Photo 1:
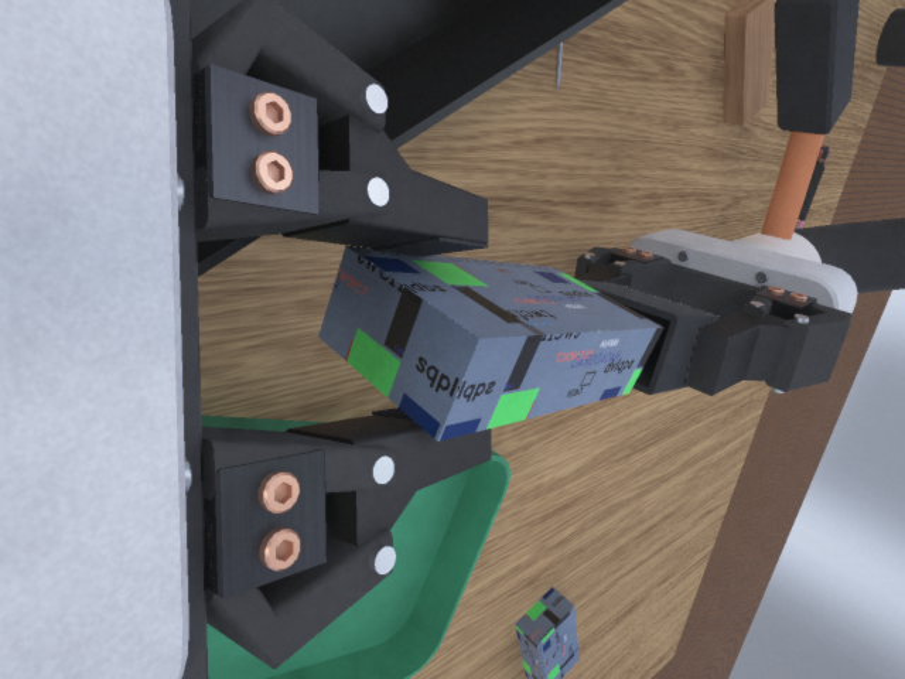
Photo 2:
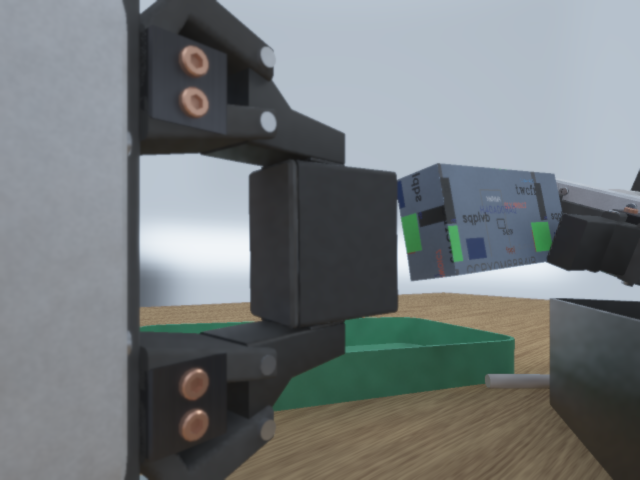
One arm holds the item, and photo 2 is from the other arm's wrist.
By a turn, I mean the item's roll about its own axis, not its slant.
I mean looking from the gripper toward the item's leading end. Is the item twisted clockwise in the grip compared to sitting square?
yes

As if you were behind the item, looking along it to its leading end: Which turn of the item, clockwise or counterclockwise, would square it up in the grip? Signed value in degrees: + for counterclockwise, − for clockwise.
29

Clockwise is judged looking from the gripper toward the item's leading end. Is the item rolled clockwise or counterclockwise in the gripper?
clockwise
